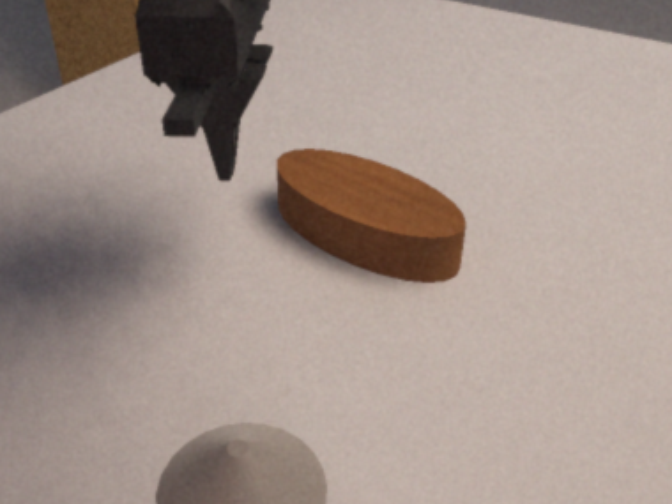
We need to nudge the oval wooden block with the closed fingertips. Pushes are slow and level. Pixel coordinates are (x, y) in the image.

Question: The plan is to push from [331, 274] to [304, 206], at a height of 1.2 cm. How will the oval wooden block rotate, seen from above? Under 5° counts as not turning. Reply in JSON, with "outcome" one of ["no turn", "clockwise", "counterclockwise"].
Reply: {"outcome": "clockwise"}
